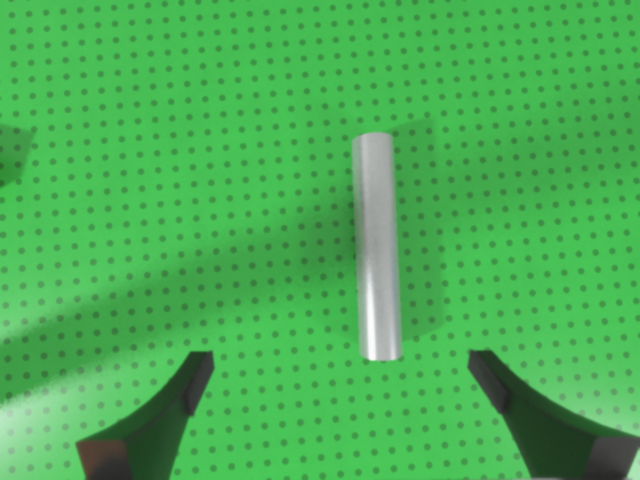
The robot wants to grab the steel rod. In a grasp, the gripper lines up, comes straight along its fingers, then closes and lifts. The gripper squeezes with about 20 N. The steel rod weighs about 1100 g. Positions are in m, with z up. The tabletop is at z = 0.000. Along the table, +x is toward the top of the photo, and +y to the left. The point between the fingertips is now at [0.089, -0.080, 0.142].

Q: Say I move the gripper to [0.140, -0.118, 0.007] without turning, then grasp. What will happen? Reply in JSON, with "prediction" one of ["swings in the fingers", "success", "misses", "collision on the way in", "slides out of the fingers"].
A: {"prediction": "success"}
